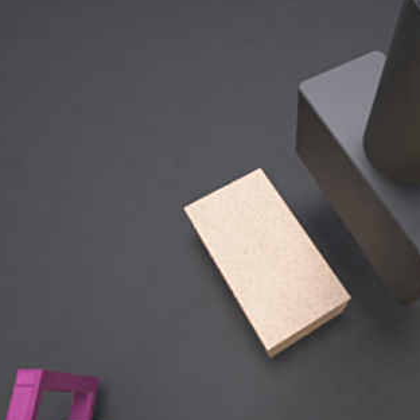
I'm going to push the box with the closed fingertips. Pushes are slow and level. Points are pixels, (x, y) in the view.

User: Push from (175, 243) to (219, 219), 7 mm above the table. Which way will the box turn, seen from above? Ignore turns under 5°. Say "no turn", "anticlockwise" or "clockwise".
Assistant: clockwise
